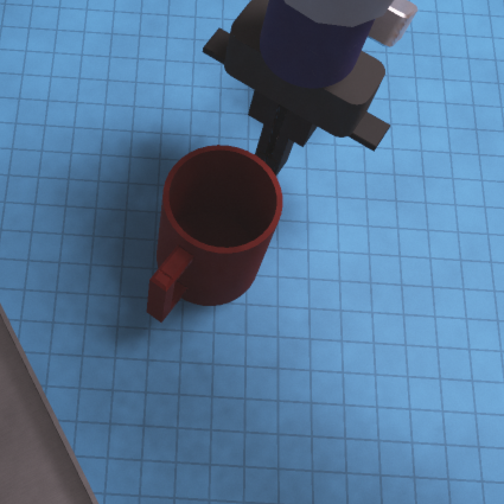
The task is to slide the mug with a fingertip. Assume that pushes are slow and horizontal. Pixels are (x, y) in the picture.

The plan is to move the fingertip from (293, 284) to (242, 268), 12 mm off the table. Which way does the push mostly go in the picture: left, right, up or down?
left

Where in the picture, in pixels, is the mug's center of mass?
(208, 240)

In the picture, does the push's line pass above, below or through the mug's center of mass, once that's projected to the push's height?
Through it

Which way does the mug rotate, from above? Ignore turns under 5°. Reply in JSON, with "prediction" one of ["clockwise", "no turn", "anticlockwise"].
{"prediction": "no turn"}
